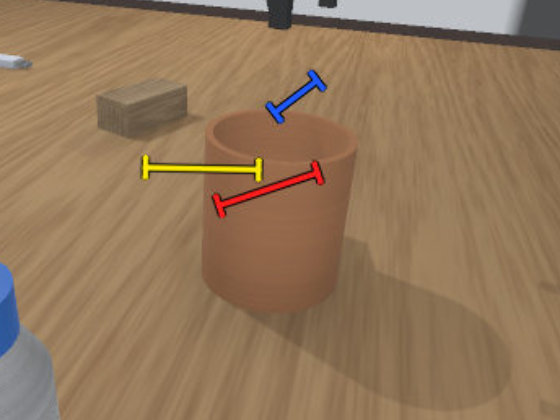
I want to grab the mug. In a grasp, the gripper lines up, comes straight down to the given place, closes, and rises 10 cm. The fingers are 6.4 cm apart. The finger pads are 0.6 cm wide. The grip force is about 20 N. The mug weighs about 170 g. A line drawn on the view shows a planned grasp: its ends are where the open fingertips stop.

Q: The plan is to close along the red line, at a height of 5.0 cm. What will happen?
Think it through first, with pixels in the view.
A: Open fingertips: (219, 205) and (317, 172)
Way in: a finger hits the mug at (337, 123).
Answer: A finger hits the mug on the way in.
